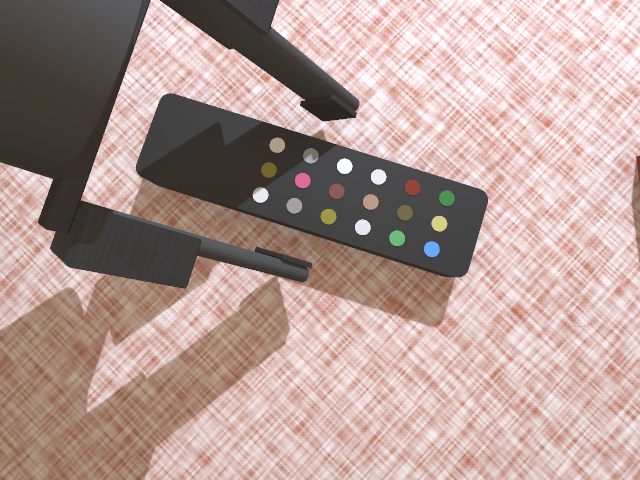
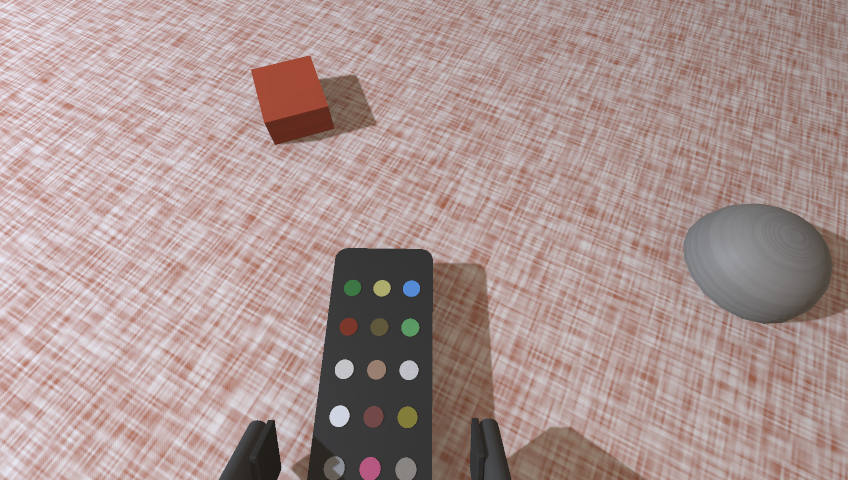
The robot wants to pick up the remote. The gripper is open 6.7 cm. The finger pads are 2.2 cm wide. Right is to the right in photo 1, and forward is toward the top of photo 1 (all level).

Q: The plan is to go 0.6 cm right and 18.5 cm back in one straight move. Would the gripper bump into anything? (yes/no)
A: yes
